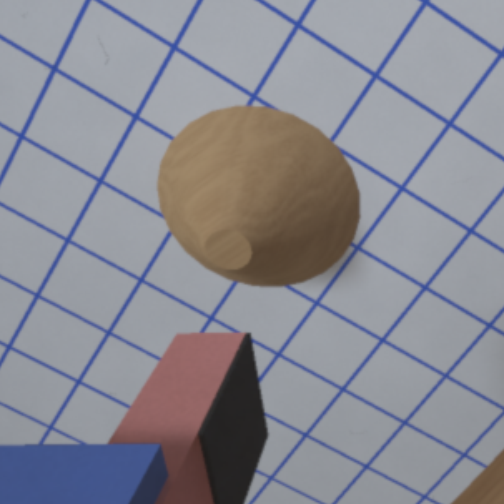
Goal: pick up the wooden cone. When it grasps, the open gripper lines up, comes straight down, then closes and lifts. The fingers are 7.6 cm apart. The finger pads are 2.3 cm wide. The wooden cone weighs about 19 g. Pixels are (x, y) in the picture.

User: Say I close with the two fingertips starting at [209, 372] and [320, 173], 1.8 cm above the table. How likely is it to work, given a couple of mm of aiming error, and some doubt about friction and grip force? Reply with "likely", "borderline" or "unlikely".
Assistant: unlikely
